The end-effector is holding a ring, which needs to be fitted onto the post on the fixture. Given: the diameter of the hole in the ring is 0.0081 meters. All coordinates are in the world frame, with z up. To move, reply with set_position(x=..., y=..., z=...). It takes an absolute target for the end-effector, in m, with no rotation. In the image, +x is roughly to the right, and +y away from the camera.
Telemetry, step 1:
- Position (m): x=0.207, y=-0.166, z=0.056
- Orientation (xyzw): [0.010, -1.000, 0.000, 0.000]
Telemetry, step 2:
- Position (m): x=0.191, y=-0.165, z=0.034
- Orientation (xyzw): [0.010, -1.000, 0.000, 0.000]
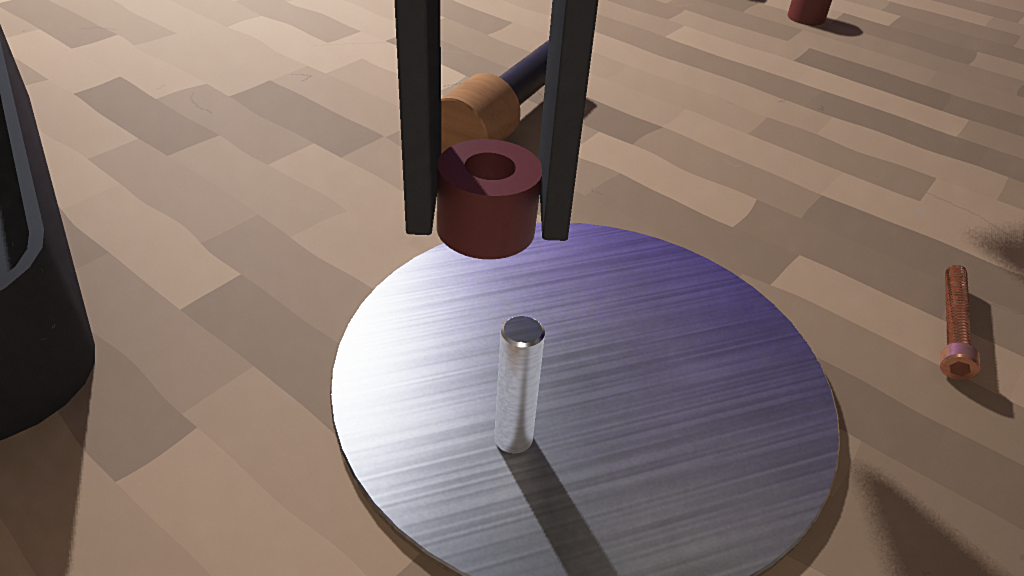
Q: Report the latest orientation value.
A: [0.010, -1.000, 0.000, 0.000]
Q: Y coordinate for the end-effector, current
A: -0.165 m
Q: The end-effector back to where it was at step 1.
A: set_position(x=0.207, y=-0.166, z=0.056)
